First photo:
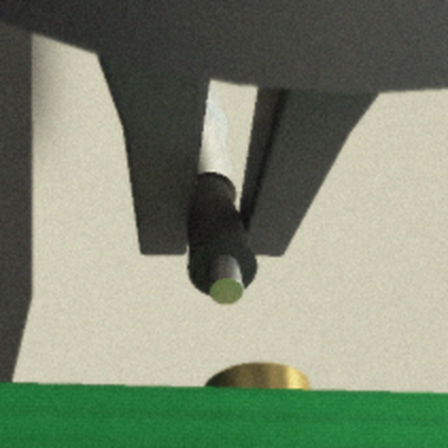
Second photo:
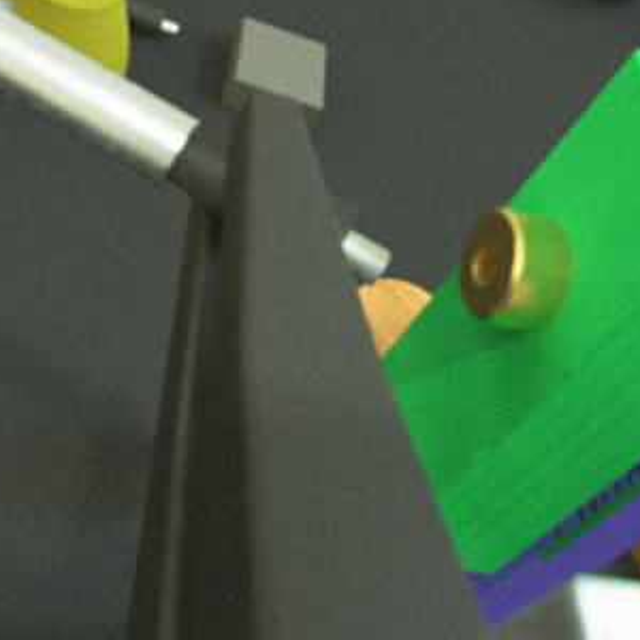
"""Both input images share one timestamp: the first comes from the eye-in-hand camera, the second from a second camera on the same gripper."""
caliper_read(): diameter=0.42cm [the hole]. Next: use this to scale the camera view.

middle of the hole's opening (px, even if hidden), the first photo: (256, 384)
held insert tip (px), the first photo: (226, 291)
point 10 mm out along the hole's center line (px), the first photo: (247, 300)
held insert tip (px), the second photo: (380, 270)
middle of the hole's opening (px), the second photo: (486, 262)
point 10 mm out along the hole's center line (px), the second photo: (389, 239)
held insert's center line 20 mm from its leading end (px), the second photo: (194, 162)
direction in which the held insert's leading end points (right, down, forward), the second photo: [0.86, 0.50, -0.11]
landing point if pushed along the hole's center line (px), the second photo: (475, 292)
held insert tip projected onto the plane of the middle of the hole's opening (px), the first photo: (233, 376)
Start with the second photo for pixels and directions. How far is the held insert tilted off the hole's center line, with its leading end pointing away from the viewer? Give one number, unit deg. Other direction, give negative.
-16.1
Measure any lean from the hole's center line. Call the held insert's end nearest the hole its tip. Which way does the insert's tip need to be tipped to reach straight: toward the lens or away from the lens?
Away from the lens, by 16.1°.
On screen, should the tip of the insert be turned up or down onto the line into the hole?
up
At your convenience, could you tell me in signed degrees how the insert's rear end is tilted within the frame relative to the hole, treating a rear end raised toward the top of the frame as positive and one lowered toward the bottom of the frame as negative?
+16.9°
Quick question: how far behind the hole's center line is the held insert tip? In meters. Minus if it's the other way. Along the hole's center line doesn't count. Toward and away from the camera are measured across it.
+0.0007
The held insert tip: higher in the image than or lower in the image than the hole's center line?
lower
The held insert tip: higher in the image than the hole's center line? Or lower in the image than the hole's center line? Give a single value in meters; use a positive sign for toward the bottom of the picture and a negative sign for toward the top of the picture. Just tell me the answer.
+0.0030
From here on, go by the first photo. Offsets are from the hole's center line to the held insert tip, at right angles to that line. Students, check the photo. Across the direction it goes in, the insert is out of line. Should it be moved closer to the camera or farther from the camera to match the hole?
Farther
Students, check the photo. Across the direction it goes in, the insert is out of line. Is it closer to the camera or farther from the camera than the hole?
Closer
